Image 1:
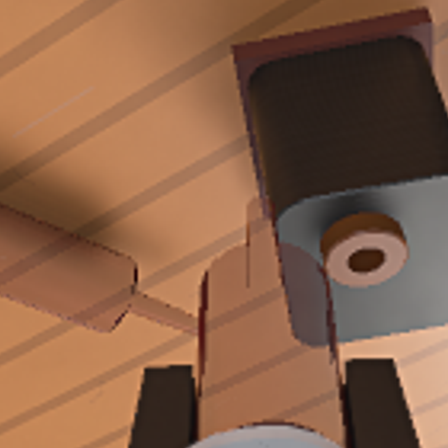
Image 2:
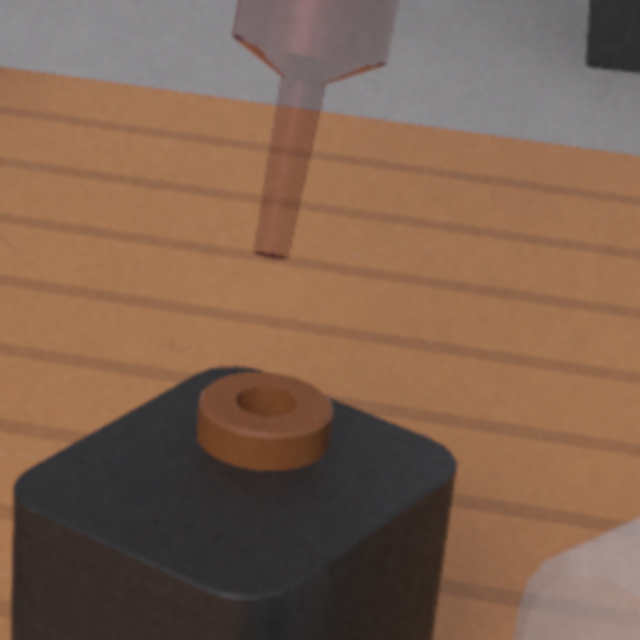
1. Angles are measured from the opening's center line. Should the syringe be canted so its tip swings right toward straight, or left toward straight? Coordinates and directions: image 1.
Left
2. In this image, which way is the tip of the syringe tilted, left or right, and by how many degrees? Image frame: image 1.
Right, 3 degrees
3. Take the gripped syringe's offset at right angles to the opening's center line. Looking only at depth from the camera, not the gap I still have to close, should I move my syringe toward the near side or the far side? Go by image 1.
Toward the far side.
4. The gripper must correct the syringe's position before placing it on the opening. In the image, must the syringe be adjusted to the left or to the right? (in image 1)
To the right
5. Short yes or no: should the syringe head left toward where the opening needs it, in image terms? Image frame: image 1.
No
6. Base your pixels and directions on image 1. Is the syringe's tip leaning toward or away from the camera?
It's leaning away from the camera.
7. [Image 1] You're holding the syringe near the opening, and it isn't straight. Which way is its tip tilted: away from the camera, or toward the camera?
away
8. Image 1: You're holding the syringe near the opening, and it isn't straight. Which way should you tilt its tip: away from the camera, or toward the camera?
toward
